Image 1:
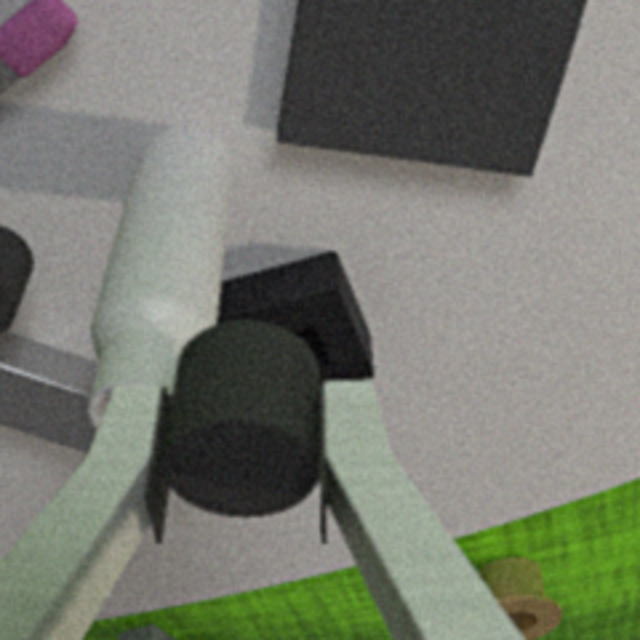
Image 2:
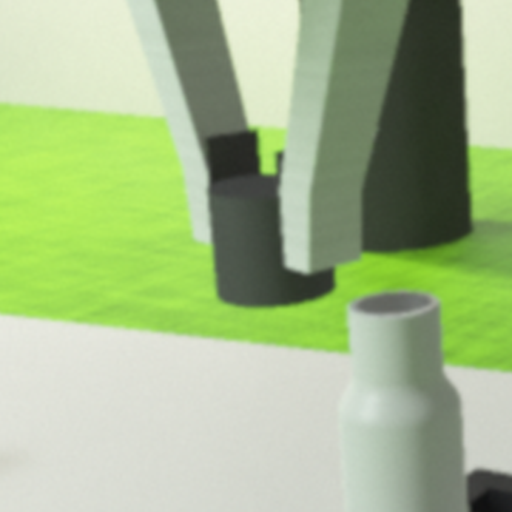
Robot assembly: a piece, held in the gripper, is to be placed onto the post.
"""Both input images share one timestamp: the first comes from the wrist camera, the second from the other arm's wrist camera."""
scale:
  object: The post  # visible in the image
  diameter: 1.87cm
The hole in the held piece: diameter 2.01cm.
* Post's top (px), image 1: (137, 418)
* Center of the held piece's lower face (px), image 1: (247, 371)
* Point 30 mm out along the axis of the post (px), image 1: (113, 550)
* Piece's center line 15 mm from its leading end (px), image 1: (242, 436)
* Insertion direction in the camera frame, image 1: [0.05, -0.53, 0.84]
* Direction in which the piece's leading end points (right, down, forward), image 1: [0.05, -0.53, 0.84]
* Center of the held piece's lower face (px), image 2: (277, 291)
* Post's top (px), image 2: (394, 303)
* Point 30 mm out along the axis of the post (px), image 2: (385, 157)
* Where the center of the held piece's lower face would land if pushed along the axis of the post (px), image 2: (277, 298)
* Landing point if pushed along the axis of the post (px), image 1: (247, 365)
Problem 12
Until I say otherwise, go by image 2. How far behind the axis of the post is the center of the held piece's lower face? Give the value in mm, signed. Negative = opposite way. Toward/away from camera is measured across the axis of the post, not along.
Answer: 10.2
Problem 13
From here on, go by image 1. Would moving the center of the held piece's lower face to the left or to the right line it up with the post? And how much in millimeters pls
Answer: Left, 18.5 mm
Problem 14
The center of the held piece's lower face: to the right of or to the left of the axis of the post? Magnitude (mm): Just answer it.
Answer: Right, 18.5 mm
